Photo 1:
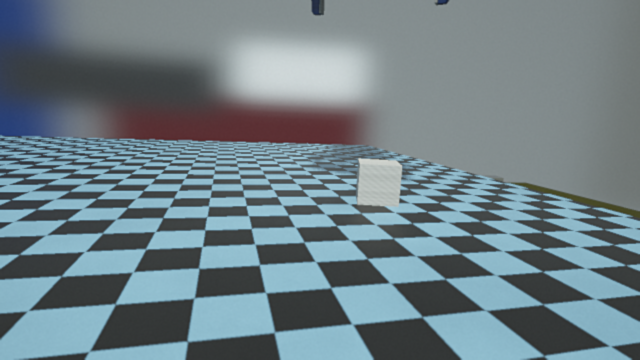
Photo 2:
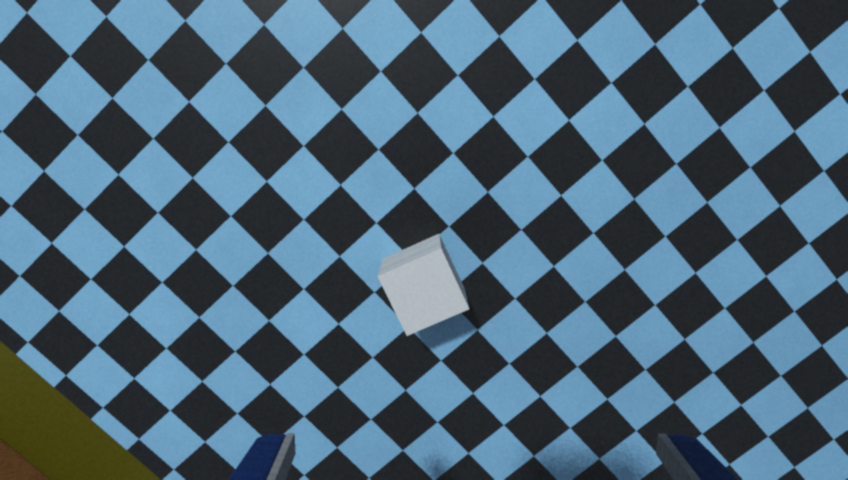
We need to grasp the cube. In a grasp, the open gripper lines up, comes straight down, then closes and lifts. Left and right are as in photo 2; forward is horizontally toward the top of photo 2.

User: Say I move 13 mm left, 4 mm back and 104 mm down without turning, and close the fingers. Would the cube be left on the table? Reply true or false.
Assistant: false
